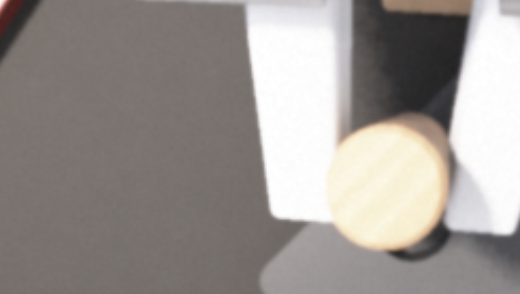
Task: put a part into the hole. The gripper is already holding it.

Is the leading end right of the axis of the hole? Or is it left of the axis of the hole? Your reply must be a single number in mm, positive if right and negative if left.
-1
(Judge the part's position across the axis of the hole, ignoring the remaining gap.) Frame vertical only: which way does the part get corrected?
Toward the bottom
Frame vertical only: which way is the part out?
Toward the top
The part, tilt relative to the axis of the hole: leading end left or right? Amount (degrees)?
3° right
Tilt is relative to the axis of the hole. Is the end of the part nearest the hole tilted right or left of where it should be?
right
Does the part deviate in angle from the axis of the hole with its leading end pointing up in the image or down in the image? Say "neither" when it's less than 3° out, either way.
neither
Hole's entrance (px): (412, 222)
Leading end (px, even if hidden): (410, 155)
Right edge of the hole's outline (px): (453, 223)
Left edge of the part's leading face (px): (374, 154)
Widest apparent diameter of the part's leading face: 74 px
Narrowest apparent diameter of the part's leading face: 71 px
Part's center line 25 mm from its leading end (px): (402, 165)
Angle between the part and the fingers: 45°
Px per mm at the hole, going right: 4.6
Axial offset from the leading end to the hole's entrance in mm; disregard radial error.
Hard to tell when looking along the axis: roughly 0 to 14 mm. A side view would help.
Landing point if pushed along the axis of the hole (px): (410, 153)
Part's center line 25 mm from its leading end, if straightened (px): (409, 162)
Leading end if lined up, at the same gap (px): (412, 227)
